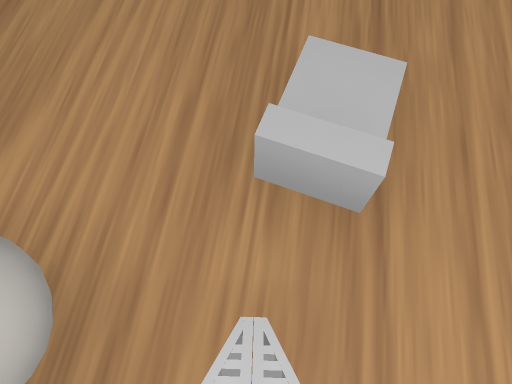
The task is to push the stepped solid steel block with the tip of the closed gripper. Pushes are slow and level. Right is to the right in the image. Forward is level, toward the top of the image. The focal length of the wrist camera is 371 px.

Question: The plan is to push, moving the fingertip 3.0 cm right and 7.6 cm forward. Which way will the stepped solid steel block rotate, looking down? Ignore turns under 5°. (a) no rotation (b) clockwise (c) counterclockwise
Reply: a

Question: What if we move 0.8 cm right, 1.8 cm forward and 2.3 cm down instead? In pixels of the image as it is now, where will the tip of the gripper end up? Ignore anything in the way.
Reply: (273, 292)
